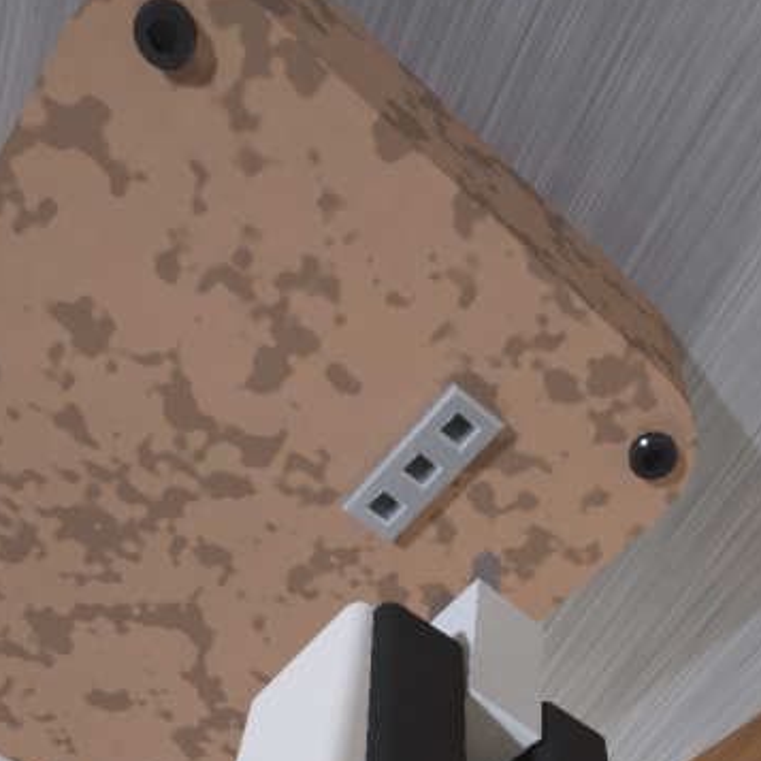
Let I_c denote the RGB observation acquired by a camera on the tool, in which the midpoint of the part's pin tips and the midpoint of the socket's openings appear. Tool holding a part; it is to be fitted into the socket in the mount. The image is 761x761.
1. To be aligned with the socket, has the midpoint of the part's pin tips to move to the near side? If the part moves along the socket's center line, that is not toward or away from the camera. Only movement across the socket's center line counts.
yes

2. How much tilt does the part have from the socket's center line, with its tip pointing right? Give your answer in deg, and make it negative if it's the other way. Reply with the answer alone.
3

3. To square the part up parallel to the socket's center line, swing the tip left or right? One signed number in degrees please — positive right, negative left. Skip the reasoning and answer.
-3
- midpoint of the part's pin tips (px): (444, 600)
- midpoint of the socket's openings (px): (420, 471)
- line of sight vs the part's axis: 35°
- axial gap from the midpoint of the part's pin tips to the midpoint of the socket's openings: 16.4 mm
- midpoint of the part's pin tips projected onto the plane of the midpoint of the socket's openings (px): (448, 487)
